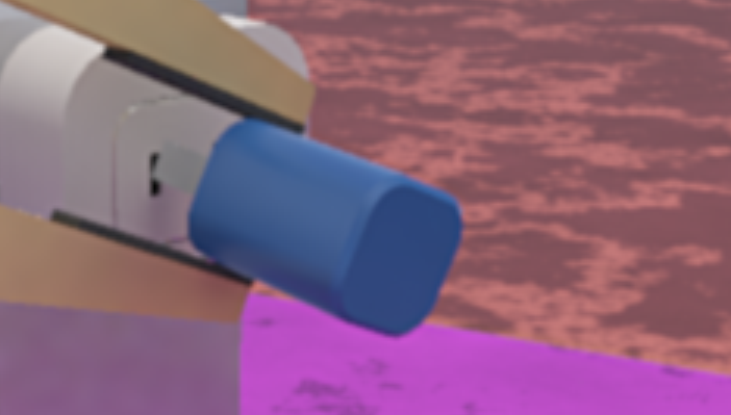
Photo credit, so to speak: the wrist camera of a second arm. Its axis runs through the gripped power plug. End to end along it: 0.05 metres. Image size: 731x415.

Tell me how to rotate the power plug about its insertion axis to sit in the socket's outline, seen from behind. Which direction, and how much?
Counterclockwise, 24 degrees
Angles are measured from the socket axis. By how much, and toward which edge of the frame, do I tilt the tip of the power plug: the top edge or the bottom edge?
4° toward the bottom edge
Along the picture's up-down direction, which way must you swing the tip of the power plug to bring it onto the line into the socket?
Downward
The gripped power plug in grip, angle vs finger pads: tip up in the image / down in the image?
Up
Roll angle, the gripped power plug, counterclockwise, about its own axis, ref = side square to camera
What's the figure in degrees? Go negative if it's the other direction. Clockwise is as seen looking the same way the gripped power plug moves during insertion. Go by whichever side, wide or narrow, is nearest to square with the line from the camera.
+2
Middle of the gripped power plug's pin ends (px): (188, 169)
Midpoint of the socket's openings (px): (186, 168)
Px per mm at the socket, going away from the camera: 4.7
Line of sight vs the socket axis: 40 degrees
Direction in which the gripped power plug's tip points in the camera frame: [-0.60, -0.37, 0.71]
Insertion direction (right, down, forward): [-0.62, -0.31, 0.72]
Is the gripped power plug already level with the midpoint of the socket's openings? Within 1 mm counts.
Yes
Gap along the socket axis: 0 mm
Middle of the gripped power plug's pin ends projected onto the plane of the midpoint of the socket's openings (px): (187, 169)
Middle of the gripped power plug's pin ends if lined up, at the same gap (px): (188, 169)
